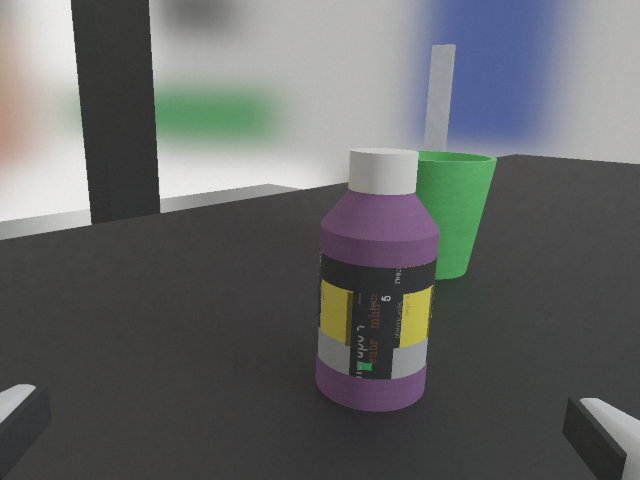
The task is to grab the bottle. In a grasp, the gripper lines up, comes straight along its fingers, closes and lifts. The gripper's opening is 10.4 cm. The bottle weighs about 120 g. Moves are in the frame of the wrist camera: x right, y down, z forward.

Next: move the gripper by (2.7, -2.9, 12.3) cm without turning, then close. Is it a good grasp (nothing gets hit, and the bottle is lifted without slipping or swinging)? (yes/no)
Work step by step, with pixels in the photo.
Open fingertips: (258, 249) and (488, 255)
Their height above the table: 5.9 cm
Way in: clear.
The fingers overlap it by 3.4 cm from their tips.
Width at the pads: 4.9 cm
Once gripped, the pads press on it head-on.
Weight: about 120 g
Center of mass: (375, 289)
The pads can hold that.
Answer: yes
